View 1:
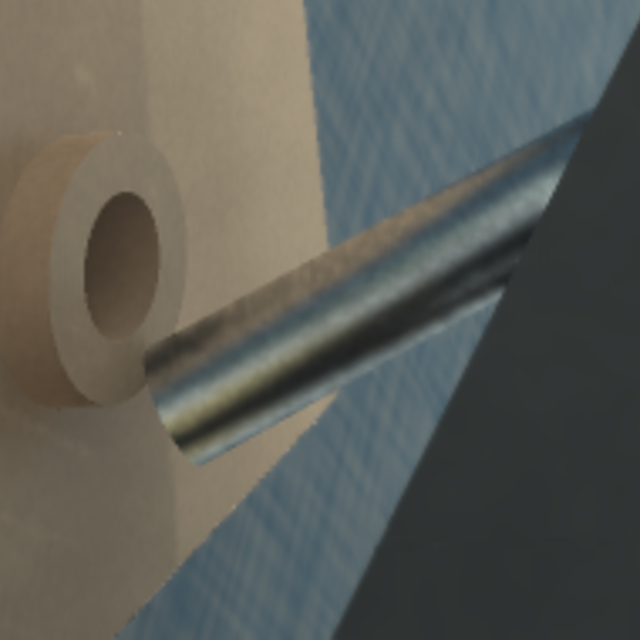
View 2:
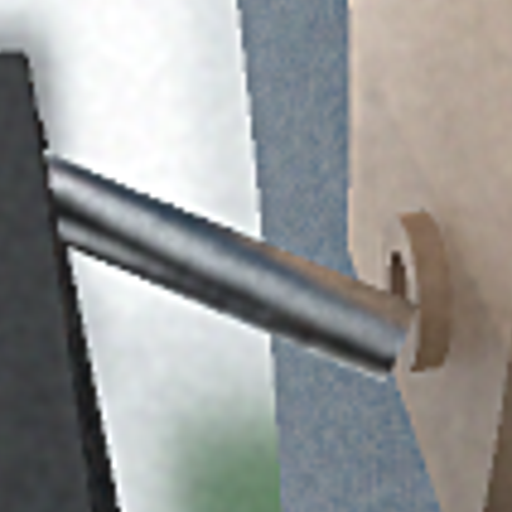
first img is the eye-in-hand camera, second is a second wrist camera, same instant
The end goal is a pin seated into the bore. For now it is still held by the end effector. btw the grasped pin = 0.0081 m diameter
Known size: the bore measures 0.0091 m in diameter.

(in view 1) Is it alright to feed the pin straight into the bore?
No. Swing the pin's back end 27 degrees down in the image and 11 degrees towards the camera, pivoting on its tip. Shift the pin 8.6 mm up in the image and 3.8 mm towards the camera. Then guide it straight in.
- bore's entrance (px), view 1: [123, 265]
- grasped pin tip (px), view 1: [176, 405]
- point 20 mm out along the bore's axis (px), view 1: [431, 250]
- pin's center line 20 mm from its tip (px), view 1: [463, 247]
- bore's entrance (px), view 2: [399, 294]
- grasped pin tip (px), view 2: [400, 342]
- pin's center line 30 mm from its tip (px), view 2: [119, 225]
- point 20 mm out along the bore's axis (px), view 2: [208, 312]
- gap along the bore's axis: 2.1 mm
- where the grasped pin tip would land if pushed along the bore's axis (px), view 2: [421, 340]
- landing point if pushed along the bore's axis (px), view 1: [144, 406]
